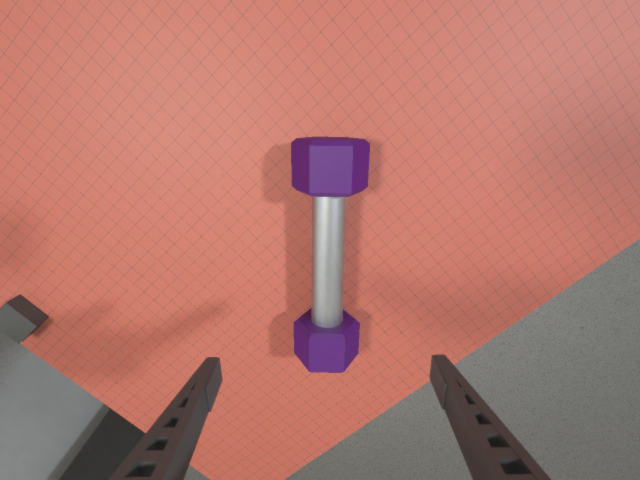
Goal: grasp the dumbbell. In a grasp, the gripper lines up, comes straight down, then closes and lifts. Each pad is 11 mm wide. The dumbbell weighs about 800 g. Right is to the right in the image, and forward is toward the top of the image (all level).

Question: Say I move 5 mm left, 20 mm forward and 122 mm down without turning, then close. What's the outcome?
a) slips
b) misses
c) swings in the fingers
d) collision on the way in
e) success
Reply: a
